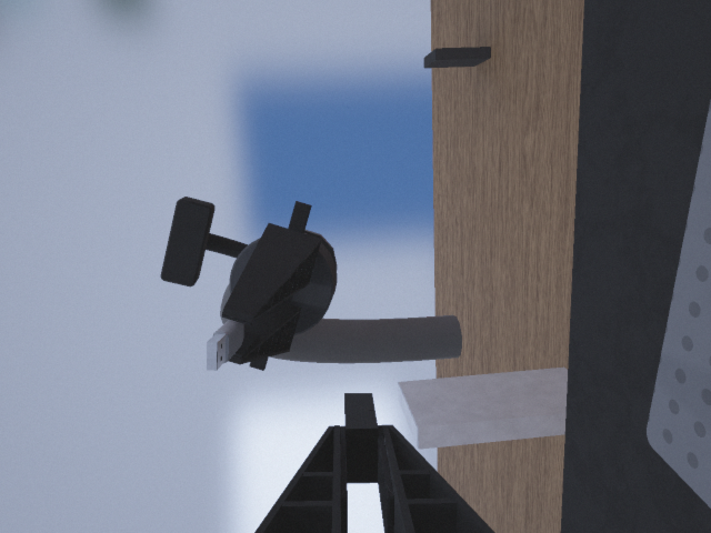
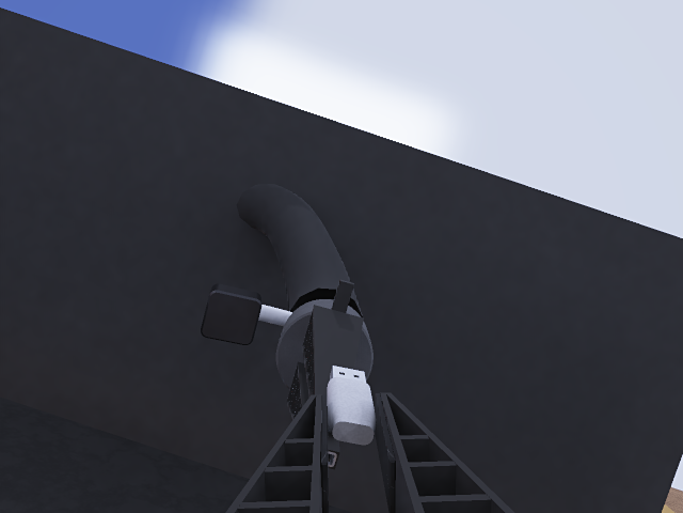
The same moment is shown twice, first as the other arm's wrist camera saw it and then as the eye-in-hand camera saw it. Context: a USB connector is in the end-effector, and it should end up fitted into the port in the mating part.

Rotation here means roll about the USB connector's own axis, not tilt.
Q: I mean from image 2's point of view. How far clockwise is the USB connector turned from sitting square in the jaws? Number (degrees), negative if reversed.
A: +13
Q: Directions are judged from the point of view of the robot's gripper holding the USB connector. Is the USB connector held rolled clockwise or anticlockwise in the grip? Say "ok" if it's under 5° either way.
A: Clockwise
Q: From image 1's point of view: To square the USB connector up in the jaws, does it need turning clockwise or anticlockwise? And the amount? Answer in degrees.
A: 13° clockwise
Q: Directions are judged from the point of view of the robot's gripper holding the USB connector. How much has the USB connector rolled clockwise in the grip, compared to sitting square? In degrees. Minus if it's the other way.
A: +13
